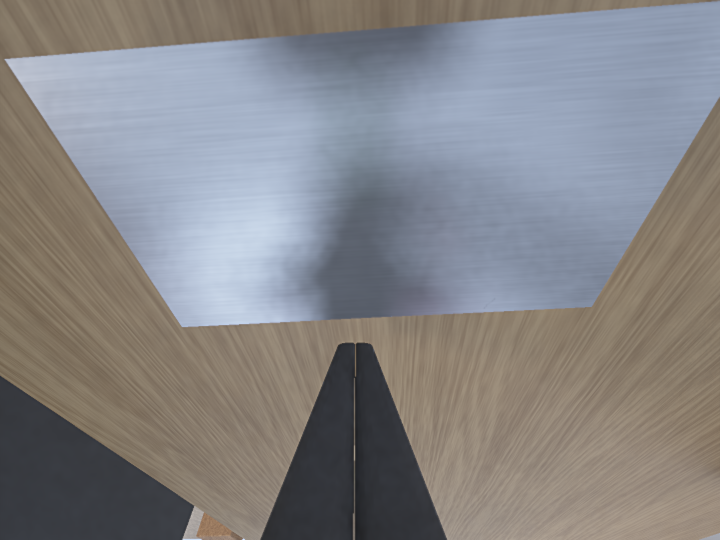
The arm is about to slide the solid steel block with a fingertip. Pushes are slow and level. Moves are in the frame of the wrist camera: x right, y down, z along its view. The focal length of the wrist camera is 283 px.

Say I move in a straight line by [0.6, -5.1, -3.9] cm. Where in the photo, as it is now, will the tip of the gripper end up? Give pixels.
[373, 214]

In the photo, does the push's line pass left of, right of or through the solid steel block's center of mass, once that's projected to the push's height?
Through it

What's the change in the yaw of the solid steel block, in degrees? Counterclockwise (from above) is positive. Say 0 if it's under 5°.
0
